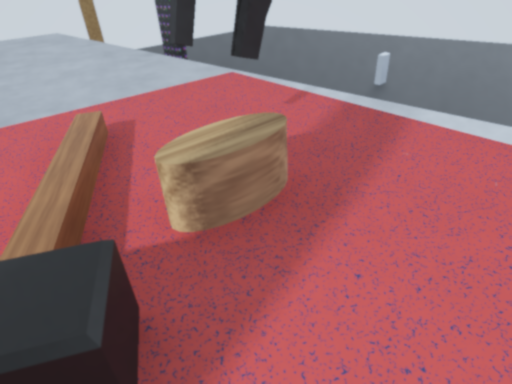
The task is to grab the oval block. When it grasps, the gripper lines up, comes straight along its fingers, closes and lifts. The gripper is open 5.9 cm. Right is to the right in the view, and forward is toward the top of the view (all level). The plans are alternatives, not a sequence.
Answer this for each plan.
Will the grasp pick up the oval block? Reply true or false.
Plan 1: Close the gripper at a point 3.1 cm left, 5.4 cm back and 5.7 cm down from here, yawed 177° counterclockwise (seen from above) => false
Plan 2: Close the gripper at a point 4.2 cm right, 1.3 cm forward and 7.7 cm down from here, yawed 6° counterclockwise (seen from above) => false
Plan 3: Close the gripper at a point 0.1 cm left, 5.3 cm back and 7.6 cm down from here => false
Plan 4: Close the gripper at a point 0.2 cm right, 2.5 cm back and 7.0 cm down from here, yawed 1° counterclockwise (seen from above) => true
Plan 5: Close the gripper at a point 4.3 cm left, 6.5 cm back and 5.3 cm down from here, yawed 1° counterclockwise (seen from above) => false
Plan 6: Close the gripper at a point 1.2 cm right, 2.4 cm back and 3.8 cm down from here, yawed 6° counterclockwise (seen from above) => false
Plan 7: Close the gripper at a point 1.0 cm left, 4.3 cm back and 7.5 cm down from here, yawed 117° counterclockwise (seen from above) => false
